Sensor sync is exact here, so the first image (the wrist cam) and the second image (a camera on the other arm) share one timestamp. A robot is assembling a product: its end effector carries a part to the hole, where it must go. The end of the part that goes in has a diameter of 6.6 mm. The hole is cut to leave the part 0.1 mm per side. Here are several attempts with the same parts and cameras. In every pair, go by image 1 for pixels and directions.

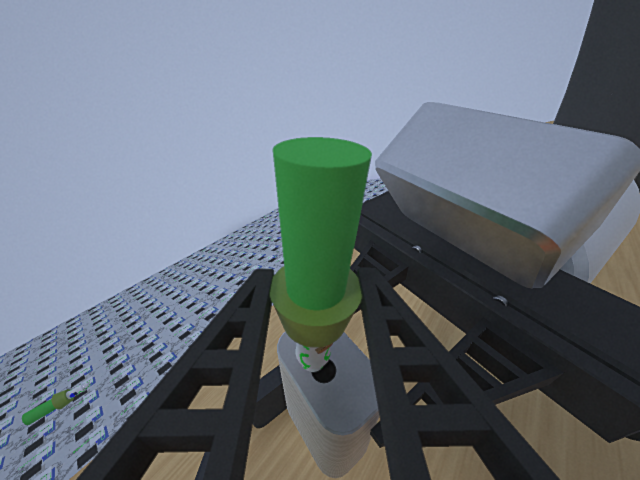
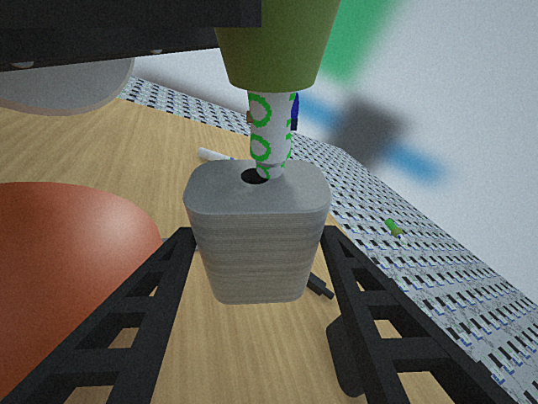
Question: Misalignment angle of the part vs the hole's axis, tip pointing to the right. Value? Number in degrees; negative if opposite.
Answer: -2
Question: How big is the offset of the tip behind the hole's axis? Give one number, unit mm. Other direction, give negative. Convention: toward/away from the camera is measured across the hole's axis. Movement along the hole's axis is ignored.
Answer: +2.1
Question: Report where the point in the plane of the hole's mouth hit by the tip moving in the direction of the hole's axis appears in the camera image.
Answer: [312, 362]

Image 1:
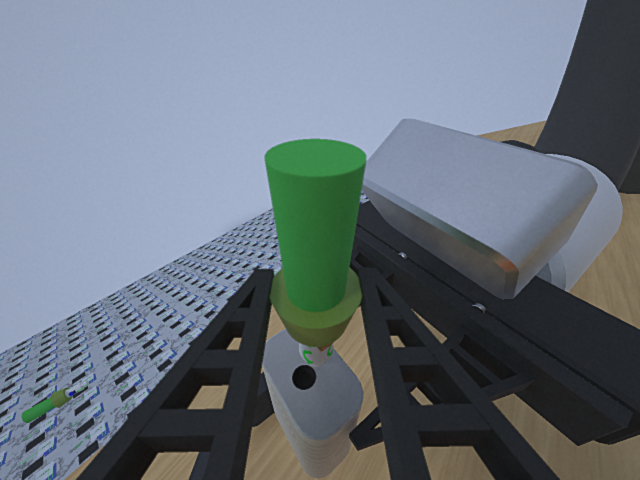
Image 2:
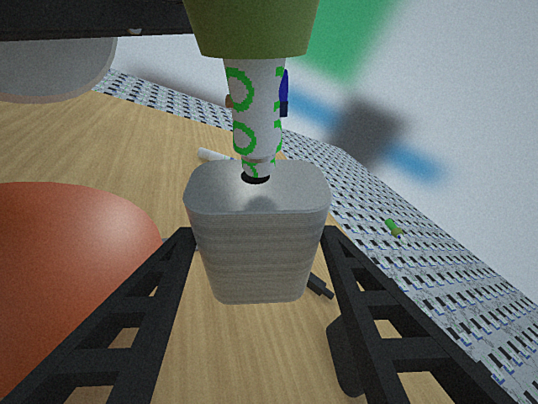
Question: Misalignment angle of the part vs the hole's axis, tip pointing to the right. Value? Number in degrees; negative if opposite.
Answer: 0
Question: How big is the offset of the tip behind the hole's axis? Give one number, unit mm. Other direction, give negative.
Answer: +3.1
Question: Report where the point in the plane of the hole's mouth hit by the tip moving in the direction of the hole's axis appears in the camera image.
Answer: [316, 364]

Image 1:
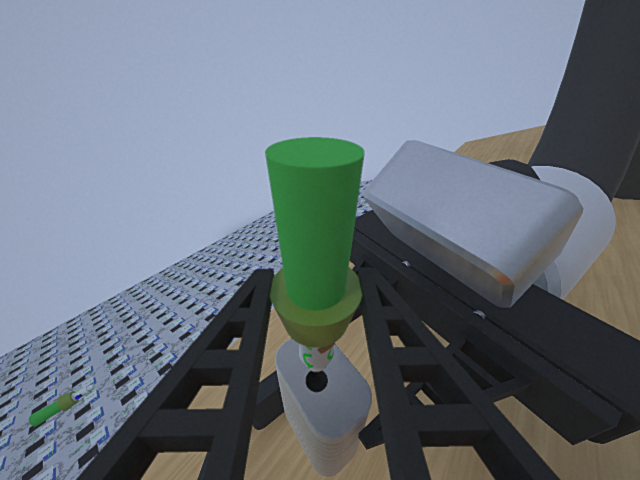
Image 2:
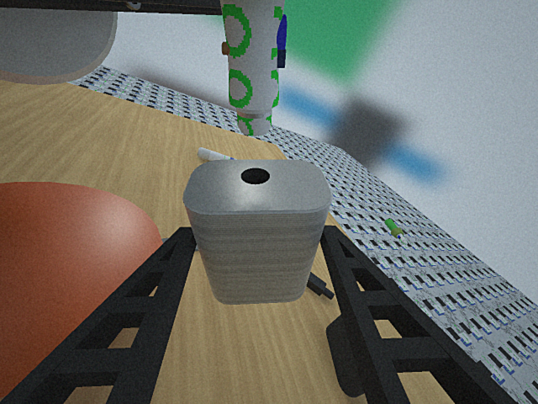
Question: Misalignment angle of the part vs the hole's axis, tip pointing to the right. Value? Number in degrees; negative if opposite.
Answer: 0
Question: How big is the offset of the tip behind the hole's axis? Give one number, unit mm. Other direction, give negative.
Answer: 0.0
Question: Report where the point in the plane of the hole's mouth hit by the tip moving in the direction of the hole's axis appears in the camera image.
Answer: [316, 380]
